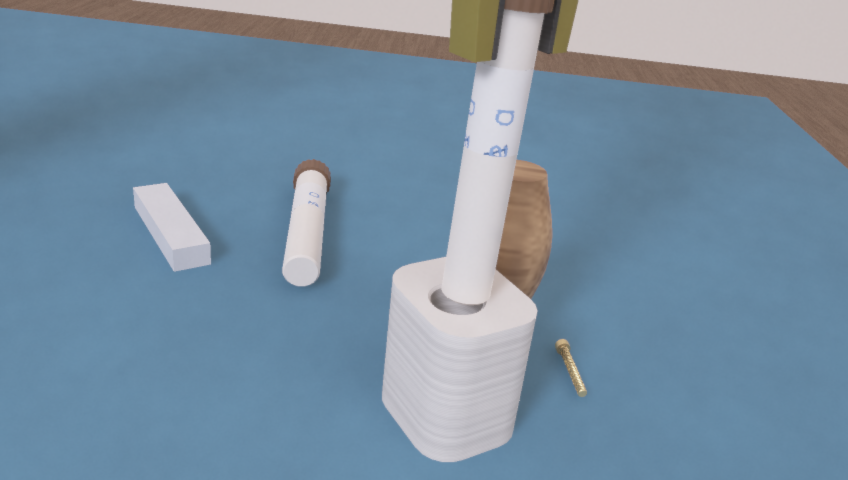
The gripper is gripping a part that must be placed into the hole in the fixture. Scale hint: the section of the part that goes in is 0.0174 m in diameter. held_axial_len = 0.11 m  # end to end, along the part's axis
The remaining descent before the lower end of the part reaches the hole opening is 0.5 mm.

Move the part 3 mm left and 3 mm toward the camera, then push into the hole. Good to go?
Not yet. Tilt the part's upper end 2° toward the camera, pivoting on its leading end. Then make that move, and slide it straight in.

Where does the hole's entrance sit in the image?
(457, 298)

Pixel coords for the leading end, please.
(465, 293)

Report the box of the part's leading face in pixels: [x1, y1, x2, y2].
[443, 282, 487, 305]

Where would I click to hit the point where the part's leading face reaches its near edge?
(464, 304)

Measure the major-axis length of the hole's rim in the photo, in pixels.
53 px

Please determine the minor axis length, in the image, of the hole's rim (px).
28 px

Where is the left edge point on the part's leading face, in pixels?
(443, 289)

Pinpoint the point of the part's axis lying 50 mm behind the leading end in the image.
(488, 160)

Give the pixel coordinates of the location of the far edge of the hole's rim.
(459, 284)

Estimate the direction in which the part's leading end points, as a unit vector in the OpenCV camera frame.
[-0.13, 0.89, 0.43]

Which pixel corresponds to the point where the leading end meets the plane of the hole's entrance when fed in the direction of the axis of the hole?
(465, 294)

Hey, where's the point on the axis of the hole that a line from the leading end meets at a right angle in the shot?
(457, 297)
